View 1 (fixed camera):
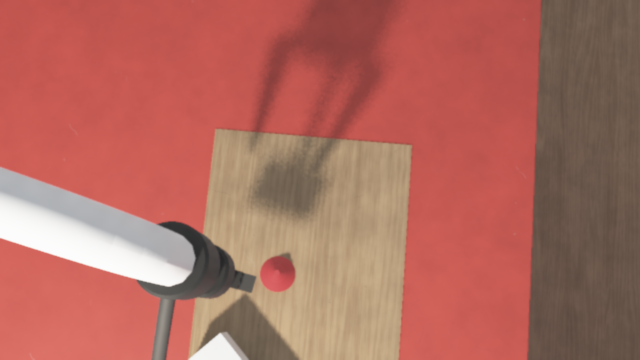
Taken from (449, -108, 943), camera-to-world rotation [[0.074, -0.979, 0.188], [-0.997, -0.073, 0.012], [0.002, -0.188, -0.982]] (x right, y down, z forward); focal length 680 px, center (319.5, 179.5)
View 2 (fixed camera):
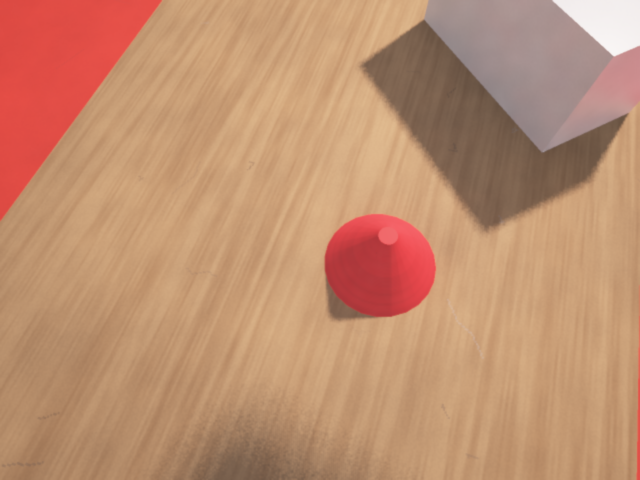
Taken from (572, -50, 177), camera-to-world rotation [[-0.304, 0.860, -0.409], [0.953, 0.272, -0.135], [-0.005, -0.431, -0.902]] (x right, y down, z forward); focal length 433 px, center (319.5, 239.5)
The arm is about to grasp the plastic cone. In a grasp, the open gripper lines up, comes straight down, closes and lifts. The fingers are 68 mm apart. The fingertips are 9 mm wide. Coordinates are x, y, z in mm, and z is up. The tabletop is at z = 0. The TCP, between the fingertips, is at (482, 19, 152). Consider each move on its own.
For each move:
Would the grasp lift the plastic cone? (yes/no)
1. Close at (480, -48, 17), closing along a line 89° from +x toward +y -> no
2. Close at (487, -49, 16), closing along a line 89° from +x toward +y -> no
